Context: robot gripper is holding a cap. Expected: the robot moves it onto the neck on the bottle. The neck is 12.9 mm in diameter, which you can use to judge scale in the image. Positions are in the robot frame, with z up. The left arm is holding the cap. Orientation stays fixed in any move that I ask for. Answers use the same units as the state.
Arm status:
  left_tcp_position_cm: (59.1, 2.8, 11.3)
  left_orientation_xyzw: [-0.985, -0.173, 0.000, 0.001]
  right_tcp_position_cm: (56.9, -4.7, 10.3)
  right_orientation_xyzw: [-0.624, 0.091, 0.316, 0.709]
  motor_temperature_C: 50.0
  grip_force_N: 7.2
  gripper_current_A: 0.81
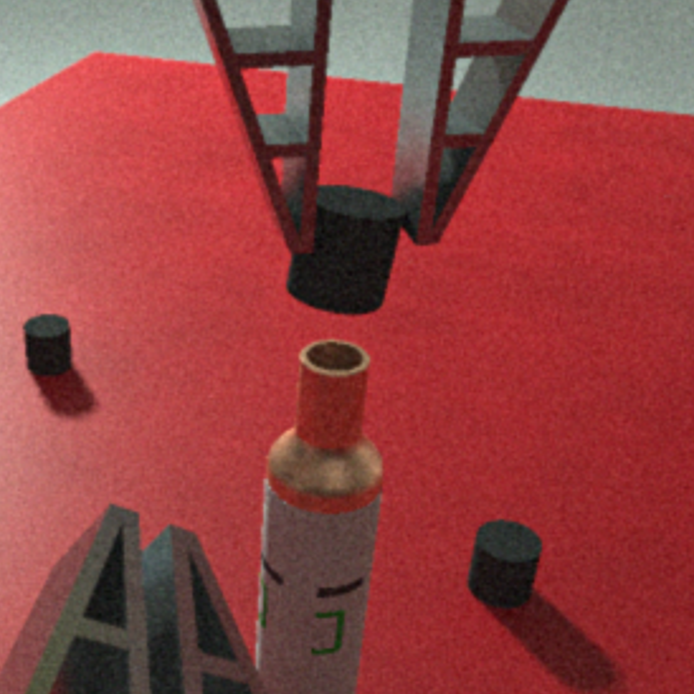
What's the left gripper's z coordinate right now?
11.3
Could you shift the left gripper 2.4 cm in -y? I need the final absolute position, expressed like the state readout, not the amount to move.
(59.1, 0.4, 11.3)
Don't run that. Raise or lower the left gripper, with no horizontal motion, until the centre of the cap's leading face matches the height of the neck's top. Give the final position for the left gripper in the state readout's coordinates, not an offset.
(59.1, 2.8, 9.9)
